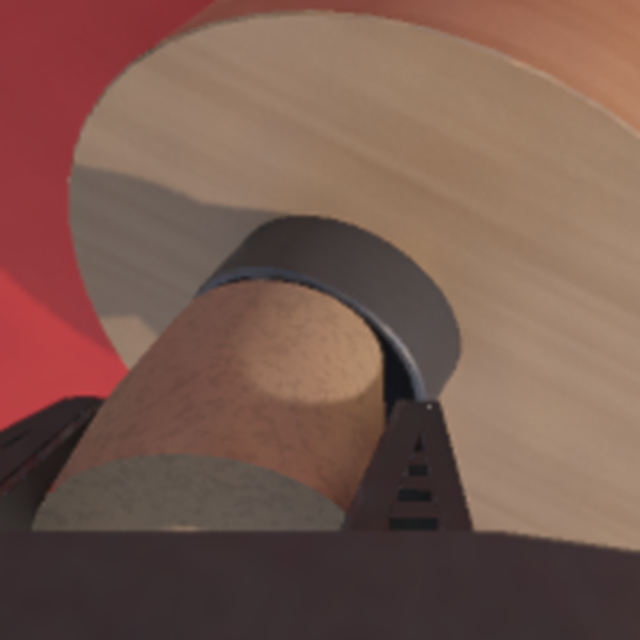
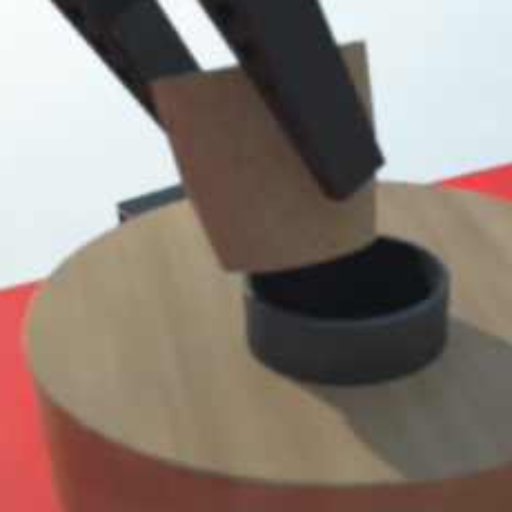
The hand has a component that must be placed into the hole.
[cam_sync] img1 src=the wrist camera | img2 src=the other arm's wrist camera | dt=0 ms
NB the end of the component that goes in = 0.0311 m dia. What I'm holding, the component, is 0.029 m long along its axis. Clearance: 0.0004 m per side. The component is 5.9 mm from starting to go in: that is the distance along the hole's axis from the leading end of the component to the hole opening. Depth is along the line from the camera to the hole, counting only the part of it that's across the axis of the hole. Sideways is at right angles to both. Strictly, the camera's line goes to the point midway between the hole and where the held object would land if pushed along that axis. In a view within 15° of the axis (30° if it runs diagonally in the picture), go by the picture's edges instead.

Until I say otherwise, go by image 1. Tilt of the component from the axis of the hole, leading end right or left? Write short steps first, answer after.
Leading end at (277, 356)
20 mm back along its center line: (231, 489)
If it were straight, that would be at (176, 484)
The difference has a component of 46.0 px right
At about 9.32 px/mm, that's 46.0 / 9.32 = 4.9 mm
Its rear end leans asin(4.9 / 20) = 14° that way, so its leading end points left
Answer: left
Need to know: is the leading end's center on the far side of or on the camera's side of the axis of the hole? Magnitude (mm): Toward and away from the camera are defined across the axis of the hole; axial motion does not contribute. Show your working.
Image 1: leading end at (277, 356), hole at (305, 368)
Image 2: leading end at (298, 250), hole at (346, 273)
Let g be the gap along the axis, d the offset away from image 1's camera, and s the offset to the right in image 1
s ≈ -3.7 mm
In image 1 it looks 0.6 mm out along the axis: 0.83 g + 0.56 d + 0.01 s = 0.6
In image 2 it looks -7.6 mm across the axis (right is positive): 1.0 d - 0.03 s = -7.6
Solving: g = 6.0 mm, d = -7.7 mm
Answer: camera's side, 7.7 mm
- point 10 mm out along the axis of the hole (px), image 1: (263, 424)
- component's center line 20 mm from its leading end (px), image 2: (270, 120)
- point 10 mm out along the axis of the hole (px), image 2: (345, 216)
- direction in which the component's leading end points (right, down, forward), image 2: [0.18, 0.91, 0.38]
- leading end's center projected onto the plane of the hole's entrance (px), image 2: (299, 284)
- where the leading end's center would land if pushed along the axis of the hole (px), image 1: (303, 324)
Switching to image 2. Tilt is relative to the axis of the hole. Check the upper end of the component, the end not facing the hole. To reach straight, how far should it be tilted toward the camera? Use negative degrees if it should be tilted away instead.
14°
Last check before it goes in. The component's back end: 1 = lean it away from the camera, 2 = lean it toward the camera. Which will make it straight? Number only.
2
